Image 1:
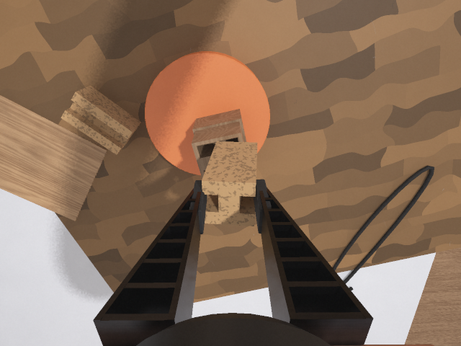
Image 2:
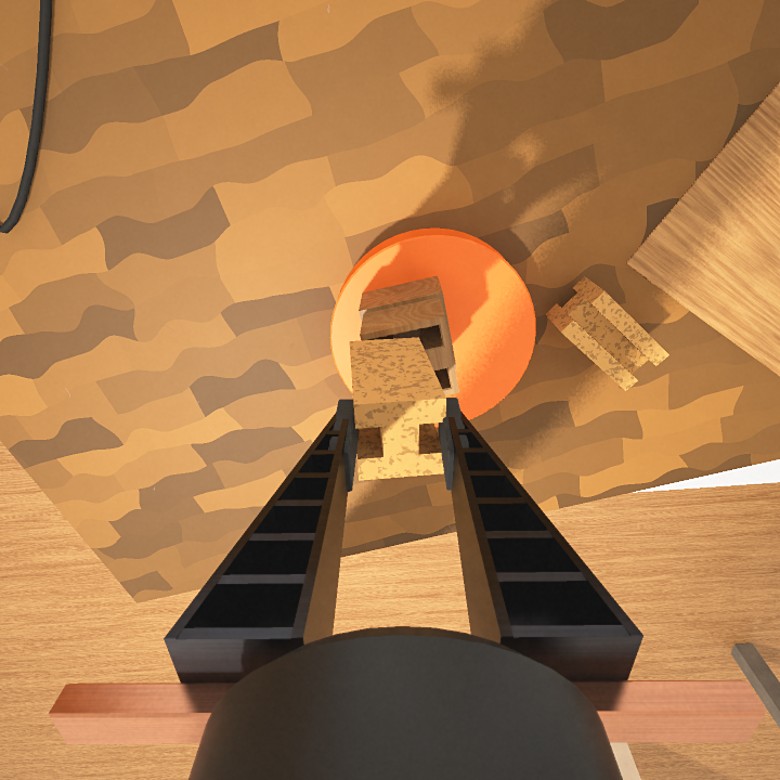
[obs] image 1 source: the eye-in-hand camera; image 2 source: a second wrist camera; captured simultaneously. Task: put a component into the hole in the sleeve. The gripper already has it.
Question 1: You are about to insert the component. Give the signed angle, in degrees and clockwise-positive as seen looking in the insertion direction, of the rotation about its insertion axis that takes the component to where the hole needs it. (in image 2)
-11.8°
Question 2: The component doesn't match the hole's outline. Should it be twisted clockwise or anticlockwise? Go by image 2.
anticlockwise
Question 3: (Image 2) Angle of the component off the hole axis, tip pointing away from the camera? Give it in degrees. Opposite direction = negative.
1.2
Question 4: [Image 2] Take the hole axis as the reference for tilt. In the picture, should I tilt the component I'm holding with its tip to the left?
No
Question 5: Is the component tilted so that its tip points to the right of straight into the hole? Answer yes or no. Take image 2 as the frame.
no
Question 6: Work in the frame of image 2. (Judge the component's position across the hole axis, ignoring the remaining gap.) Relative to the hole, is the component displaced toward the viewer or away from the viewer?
Away from the viewer
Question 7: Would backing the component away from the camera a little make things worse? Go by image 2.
Yes
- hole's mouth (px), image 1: [221, 160]
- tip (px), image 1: [236, 160]
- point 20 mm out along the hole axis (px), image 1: [221, 172]
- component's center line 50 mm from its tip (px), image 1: [230, 195]
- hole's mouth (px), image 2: [411, 364]
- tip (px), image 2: [385, 371]
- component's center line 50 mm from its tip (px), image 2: [397, 427]
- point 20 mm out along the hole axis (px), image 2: [412, 384]
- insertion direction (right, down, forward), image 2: [0.01, -0.47, 0.88]
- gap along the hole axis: 3 mm
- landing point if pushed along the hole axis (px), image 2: [385, 368]
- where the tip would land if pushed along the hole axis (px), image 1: [236, 158]
